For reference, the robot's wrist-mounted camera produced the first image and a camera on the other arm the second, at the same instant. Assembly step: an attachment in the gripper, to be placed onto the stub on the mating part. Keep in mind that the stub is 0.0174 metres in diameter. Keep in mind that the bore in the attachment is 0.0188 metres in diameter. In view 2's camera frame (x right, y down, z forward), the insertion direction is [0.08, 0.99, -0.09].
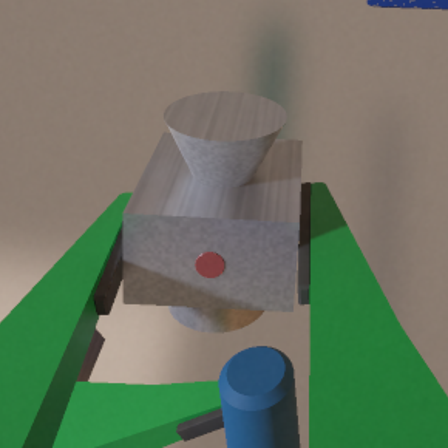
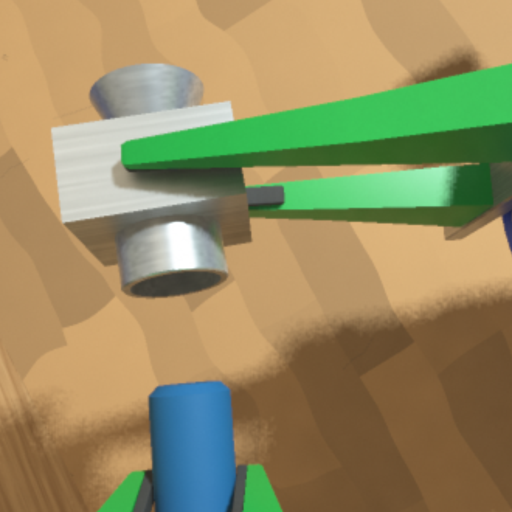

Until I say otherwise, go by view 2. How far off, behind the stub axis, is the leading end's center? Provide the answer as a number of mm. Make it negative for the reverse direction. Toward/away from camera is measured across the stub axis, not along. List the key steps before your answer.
View 2: leading end at (176, 284), stub at (188, 383)
View 1: leading end at (218, 298), stub at (255, 370)
Let g be the gap along the axis, d the offset away from view 2's camera, and s the offset to the right in view 2
s ≈ -1.4 mm
In view 2 it looks 20.5 mm out along the axis: 1.0 g + 0.03 d = 20.5
In view 1 it looks -6.3 mm across the axis (right is positive): 1.0 d - 0.05 s = -6.3
Solving: g = 20.7 mm, d = -6.4 mm
=> -6.4
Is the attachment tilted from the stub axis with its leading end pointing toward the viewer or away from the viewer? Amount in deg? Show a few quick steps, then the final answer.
Leading end at (176, 284)
30 mm back along its center line: (156, 151)
If it were straight, that would be at (167, 144)
The difference has a component of 5.8 px away from the viewer
At about 1.45 px/mm, that's 5.8 / 1.45 = 4.0 mm
Its tail end leans asin(4.0 / 30) = 8° that way, so its leading end points toward the viewer
=> Toward, 8°
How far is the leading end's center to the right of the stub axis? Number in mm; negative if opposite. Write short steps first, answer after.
Leading end at (176, 284), stub at (188, 383)
Gap along the axis ≈ 20.8 mm
Pushed straight on, it lands at (182, 385)
Its miss has a component of 6.6 px to the left
Scale that way ≈ 4.84 px/mm
Offset = 6.6 / 4.84 = 1.4 mm
=> -1.4
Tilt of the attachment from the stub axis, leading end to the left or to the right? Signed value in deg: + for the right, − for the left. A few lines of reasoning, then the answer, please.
Leading end at (176, 284)
30 mm back along its center line: (156, 151)
If it were straight, that would be at (167, 144)
The difference has a component of 11.7 px to the left
At about 4.75 px/mm, that's 11.7 / 4.75 = 2.5 mm
Its tail end leans asin(2.5 / 30) = 5° that way, so its leading end points to the right
=> 5
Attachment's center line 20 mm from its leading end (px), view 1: (222, 217)
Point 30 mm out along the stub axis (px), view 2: (180, 245)
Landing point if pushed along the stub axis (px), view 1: (227, 369)
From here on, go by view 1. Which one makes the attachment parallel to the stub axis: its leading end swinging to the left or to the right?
Right
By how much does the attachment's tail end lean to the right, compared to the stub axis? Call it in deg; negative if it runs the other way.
8
